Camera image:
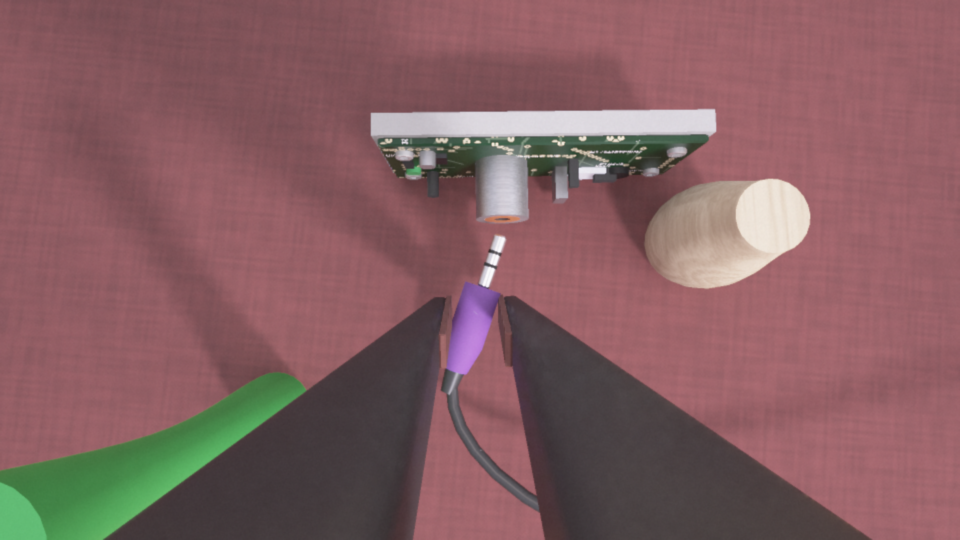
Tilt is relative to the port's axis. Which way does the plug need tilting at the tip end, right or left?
Left

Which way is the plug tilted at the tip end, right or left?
Right
